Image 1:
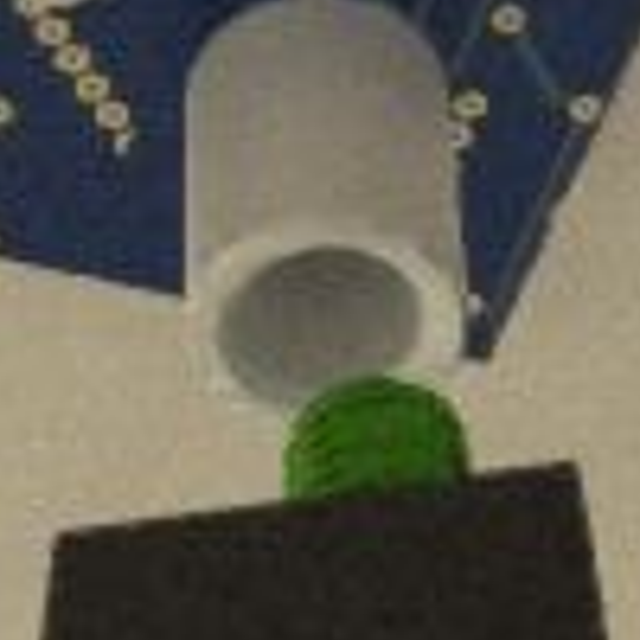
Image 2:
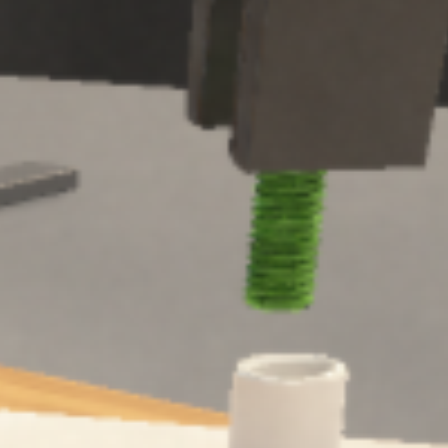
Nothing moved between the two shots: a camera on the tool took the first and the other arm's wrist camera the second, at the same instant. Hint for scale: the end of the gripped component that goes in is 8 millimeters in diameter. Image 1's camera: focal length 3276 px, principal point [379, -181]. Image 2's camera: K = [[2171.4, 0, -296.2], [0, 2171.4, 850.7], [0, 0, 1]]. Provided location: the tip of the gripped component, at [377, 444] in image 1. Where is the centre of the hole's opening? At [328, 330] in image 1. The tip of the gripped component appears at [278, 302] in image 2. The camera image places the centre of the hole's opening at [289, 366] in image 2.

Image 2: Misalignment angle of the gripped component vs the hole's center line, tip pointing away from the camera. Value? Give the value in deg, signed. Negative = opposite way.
4

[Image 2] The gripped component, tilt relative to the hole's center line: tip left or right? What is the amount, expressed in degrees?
Left, 1 deg

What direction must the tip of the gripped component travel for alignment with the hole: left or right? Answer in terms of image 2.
Right

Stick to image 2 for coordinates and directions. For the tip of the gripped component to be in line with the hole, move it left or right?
Right
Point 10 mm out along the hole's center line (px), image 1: [335, 493]
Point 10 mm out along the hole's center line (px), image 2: [296, 279]
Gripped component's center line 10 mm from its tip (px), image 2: [286, 214]
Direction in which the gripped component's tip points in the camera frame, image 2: [0.04, 0.85, 0.52]
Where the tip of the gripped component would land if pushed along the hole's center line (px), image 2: [273, 367]
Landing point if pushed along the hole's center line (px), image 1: [370, 324]

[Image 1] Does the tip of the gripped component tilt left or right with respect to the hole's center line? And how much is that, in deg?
Right, 1 deg
